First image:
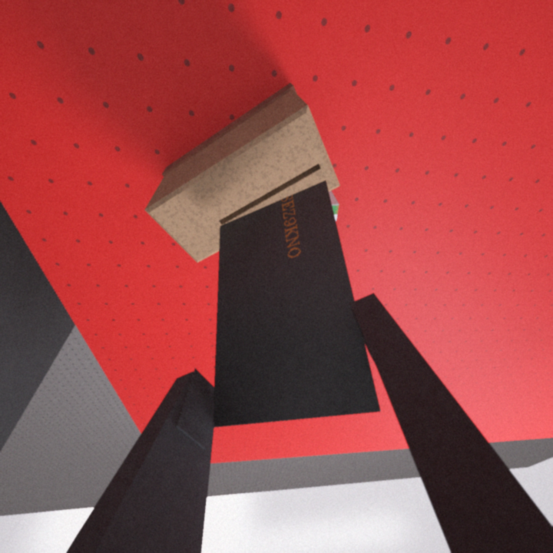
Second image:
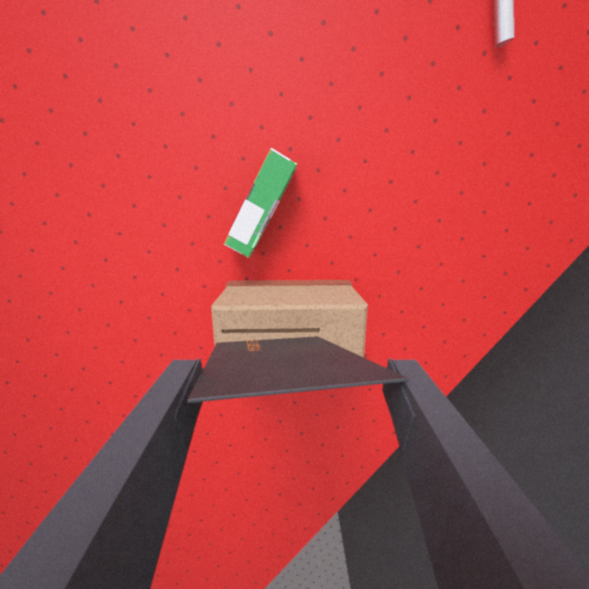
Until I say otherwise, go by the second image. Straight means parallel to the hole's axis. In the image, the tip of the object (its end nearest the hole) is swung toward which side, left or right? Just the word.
left

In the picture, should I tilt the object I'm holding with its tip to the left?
No

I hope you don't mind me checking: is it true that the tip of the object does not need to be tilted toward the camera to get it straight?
No

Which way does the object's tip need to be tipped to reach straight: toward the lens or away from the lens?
Toward the lens, by 18.0°.

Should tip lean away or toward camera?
toward
